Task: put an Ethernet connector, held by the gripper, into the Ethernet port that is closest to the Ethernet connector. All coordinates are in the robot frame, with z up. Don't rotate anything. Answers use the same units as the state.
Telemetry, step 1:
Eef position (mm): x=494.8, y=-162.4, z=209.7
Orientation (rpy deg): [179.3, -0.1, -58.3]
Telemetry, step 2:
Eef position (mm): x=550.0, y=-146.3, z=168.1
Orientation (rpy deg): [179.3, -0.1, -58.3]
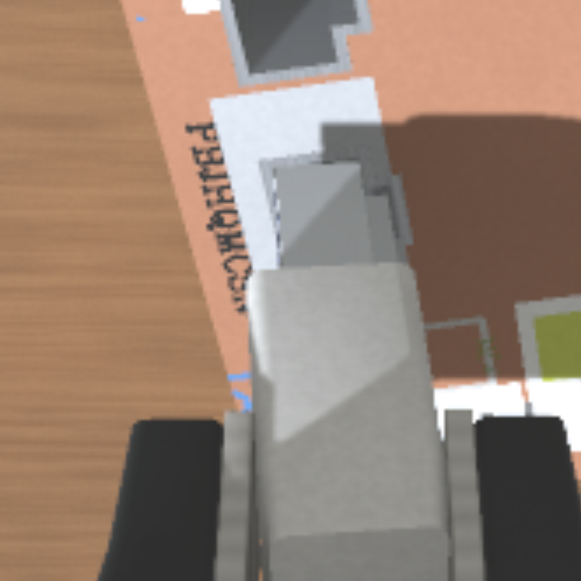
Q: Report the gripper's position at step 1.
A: x=494.8, y=-162.4, z=209.7
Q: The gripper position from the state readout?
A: x=550.0, y=-146.3, z=168.1
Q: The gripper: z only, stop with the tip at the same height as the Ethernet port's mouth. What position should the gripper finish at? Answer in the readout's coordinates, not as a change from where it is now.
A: x=550.0, y=-146.3, z=161.8
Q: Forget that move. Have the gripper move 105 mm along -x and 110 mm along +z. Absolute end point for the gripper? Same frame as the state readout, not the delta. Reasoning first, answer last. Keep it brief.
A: Now at x=550.0, y=-146.3, z=168.1
Move by x=-105.0, y=0.0, z=110.0
x: 550.0 - 105.0 = 445.0
y: -146.3 + 0.0 = -146.3
z: 168.1 + 110.0 = 278.1
Answer: x=445.0, y=-146.3, z=278.1
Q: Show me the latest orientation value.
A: [179.3, -0.1, -58.3]
